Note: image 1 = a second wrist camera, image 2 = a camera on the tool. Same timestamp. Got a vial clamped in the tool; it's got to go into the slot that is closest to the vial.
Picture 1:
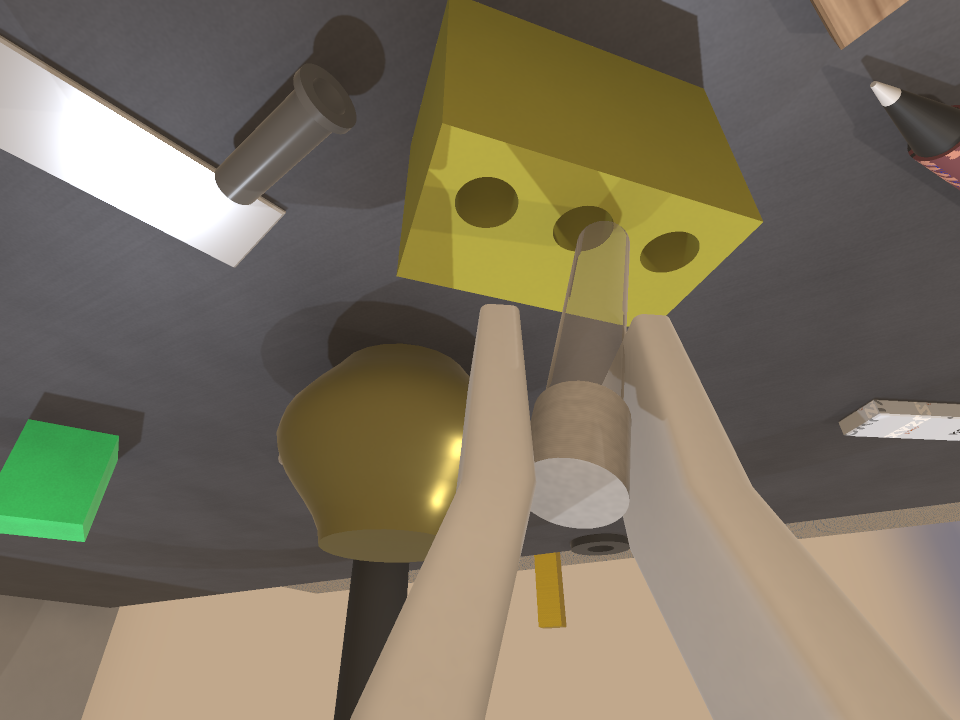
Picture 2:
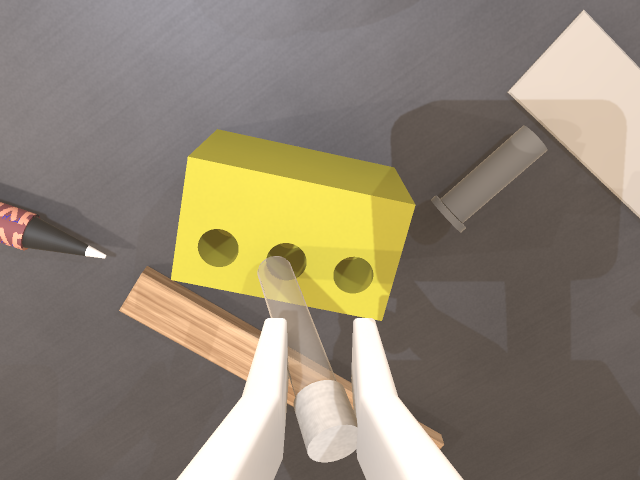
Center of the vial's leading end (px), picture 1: (603, 242)
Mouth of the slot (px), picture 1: (583, 229)
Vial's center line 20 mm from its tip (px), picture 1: (594, 311)
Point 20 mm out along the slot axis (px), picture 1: (599, 328)
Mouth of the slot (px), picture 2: (286, 261)
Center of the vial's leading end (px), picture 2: (273, 268)
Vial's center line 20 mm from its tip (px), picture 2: (293, 326)
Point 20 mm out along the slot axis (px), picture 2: (281, 298)
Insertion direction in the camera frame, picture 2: [0.00, -0.34, 0.94]
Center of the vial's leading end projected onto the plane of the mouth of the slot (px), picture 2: (274, 263)
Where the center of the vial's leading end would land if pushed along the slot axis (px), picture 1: (600, 229)
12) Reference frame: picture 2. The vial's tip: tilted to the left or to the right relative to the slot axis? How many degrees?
Left, 18°
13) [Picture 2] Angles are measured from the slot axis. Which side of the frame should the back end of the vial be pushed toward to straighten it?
Left
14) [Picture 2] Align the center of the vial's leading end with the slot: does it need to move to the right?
Yes
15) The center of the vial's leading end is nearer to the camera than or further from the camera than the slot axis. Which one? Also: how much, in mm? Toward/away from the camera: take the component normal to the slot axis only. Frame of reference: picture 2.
Further, 1 mm
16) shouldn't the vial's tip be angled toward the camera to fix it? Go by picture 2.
no
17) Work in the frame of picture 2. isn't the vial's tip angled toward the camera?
yes
